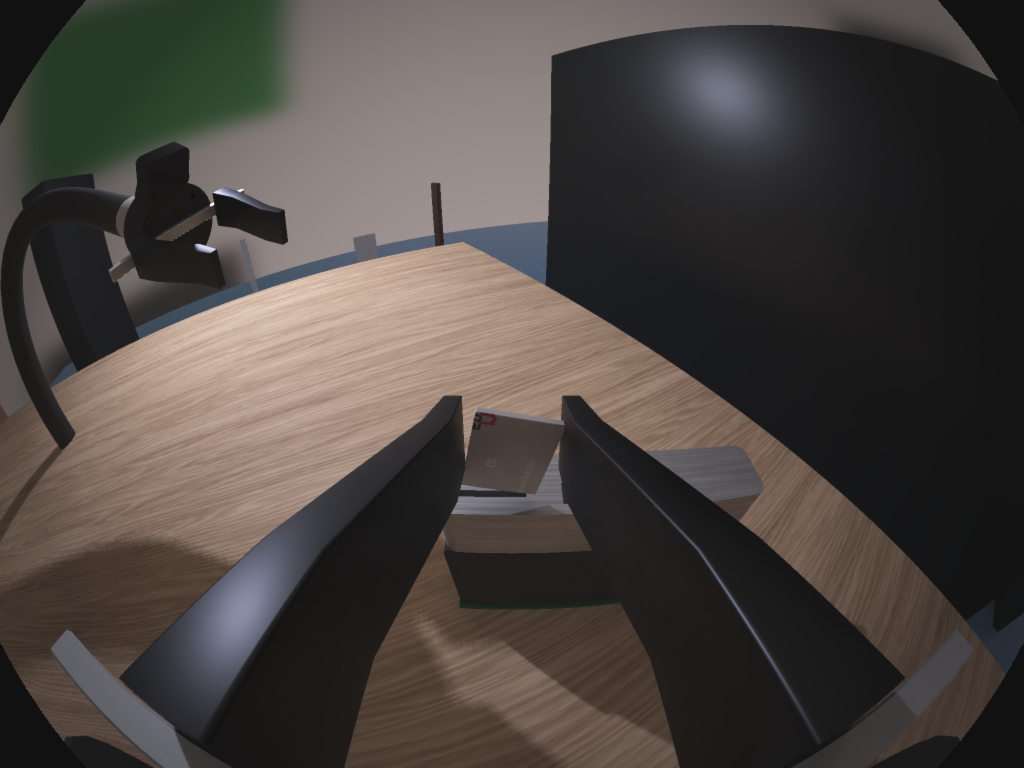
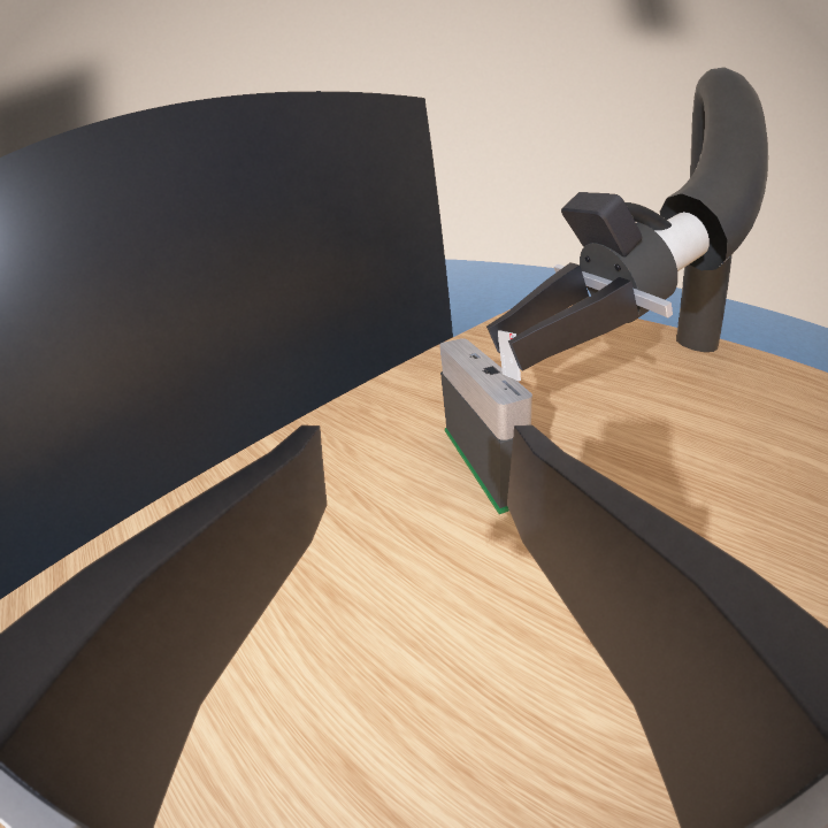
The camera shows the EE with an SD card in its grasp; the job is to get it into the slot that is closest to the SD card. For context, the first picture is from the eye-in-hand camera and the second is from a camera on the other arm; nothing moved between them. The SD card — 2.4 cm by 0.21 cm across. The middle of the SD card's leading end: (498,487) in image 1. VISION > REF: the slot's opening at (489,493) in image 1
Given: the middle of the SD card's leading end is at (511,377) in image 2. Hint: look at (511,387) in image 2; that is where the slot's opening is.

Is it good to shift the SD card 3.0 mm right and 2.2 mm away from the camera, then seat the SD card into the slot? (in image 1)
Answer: Not yet. That move goes the wrong way. Tilt the SD card's upper end 12° left, pivoting on its bottom. Shift the SD card 3.0 mm left and 2.2 mm away from the camera. Then guide it straight in.

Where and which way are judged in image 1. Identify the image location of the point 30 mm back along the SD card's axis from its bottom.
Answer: (520,421)

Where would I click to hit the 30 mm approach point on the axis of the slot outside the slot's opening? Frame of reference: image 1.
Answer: (485,430)

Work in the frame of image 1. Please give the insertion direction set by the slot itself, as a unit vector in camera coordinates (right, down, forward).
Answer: [0.00, 0.80, 0.60]

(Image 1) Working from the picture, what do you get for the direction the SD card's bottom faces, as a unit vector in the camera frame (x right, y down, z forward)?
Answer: [-0.21, 0.78, 0.59]

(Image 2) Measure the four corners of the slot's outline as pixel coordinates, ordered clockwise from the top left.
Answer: (501,380), (504,380), (521,394), (517,395)

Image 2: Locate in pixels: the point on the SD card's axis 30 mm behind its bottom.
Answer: (506,335)

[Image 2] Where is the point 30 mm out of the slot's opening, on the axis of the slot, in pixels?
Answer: (510,347)

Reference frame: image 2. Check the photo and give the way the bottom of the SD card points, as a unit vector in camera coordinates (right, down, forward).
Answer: [0.17, 0.93, 0.32]

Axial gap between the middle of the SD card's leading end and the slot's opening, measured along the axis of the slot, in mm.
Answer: 6.1 mm

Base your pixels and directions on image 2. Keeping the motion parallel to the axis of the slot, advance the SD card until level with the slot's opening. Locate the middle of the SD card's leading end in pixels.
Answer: (511,385)

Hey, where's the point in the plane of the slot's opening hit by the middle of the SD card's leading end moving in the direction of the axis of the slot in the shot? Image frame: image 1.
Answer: (499,498)

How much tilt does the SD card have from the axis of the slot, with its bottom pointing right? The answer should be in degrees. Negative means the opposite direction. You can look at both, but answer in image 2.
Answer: 5

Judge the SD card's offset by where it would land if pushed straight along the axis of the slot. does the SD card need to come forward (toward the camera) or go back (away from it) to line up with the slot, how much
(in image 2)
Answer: forward, 3.7 mm

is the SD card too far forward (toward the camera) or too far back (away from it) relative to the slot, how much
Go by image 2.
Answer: too far back, 3.7 mm
